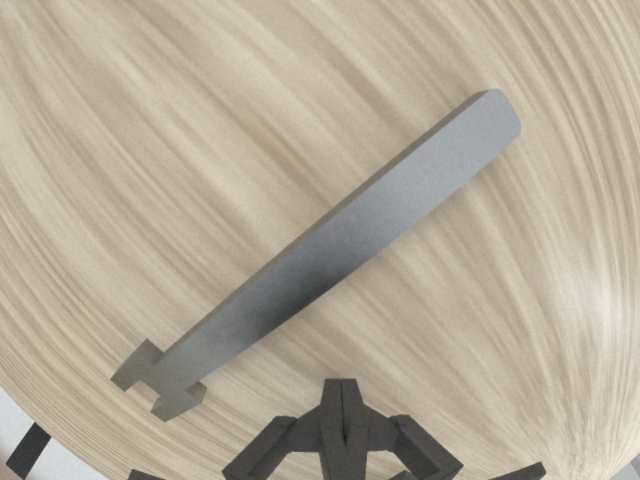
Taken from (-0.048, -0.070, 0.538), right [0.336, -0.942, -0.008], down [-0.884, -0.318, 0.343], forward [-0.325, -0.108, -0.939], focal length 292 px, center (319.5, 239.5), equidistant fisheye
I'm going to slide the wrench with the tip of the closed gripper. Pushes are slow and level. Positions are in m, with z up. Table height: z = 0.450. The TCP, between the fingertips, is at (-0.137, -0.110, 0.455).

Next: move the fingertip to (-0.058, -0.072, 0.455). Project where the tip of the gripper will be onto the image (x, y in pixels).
(317, 173)

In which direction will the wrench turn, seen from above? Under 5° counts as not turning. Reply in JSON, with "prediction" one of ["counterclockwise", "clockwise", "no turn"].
{"prediction": "counterclockwise"}

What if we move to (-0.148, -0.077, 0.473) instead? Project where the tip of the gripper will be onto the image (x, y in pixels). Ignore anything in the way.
(249, 419)
